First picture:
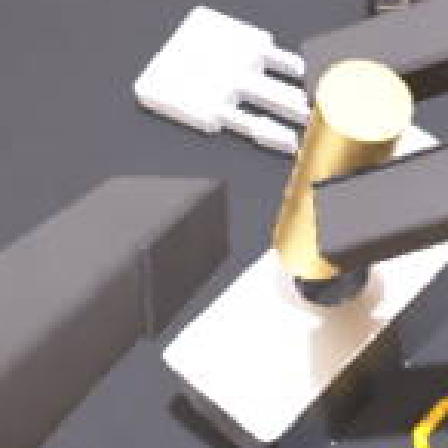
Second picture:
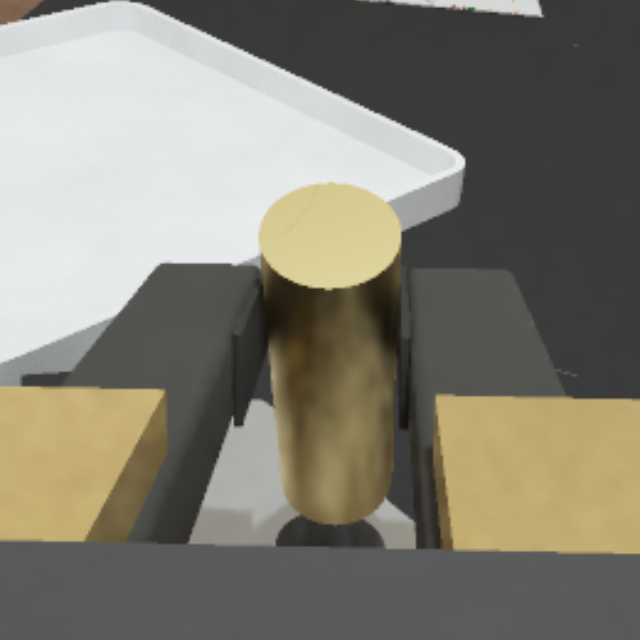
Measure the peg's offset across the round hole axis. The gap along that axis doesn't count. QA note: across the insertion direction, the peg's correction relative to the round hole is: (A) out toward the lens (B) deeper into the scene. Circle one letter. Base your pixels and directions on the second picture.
A

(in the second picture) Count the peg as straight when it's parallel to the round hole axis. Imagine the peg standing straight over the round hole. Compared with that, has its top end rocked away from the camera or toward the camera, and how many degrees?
Toward the camera, 19 degrees.

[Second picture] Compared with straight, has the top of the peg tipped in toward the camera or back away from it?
It has tipped 19 degrees in toward the camera.

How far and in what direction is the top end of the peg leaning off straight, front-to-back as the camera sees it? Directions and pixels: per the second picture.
19° toward the camera

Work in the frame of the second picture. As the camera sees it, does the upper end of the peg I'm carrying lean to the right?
No

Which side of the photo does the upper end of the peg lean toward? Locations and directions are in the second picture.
The left.
